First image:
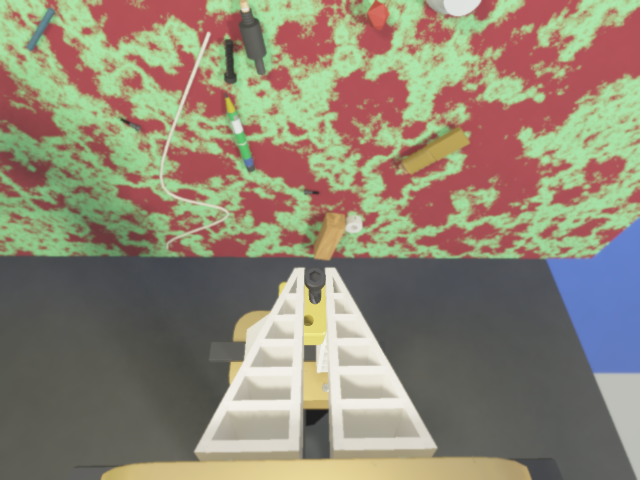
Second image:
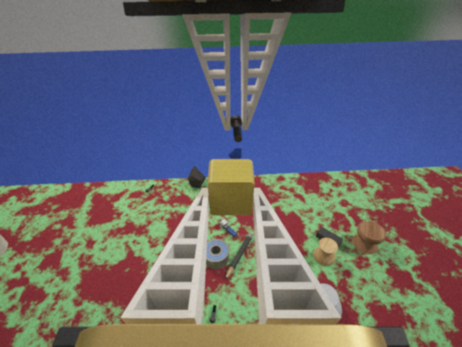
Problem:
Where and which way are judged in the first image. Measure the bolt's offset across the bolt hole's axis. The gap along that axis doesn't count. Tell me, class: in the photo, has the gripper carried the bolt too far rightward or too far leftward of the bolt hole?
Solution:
It has carried it too far rightward.
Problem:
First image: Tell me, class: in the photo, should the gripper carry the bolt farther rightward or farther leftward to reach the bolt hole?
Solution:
It should carry it farther leftward.
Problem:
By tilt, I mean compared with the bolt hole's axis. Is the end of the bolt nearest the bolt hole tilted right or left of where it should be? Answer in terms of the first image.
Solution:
right
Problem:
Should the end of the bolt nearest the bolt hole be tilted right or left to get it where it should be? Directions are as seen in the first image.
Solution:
left
